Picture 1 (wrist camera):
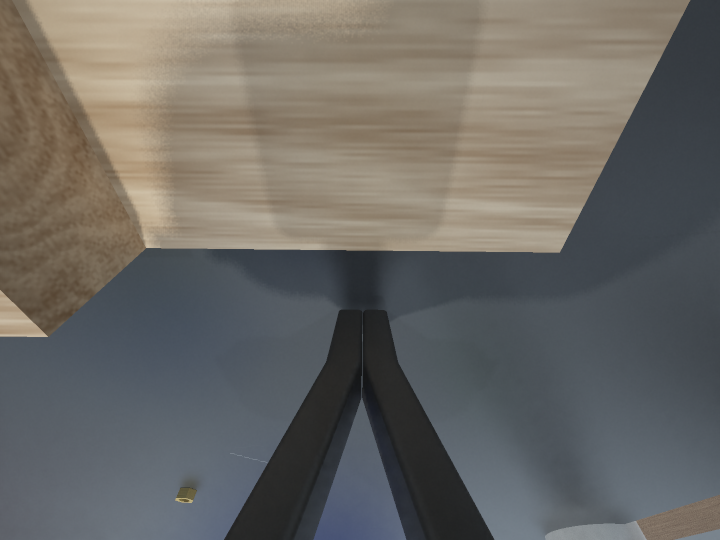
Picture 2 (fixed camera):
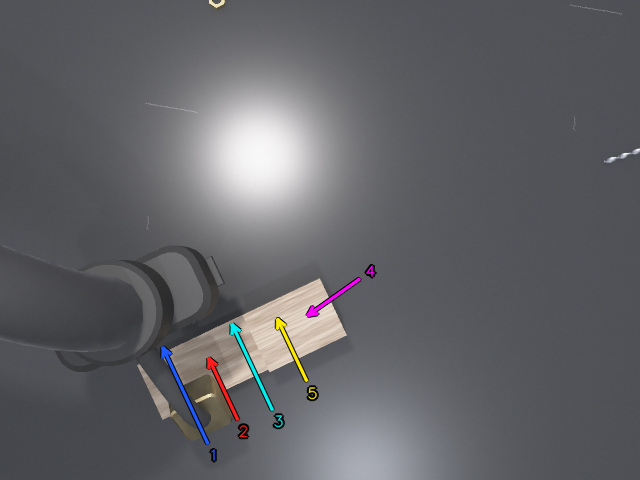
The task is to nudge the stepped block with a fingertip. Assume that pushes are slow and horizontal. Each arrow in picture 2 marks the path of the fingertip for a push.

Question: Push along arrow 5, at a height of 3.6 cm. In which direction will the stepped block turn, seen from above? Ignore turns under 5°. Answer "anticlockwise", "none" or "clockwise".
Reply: anticlockwise
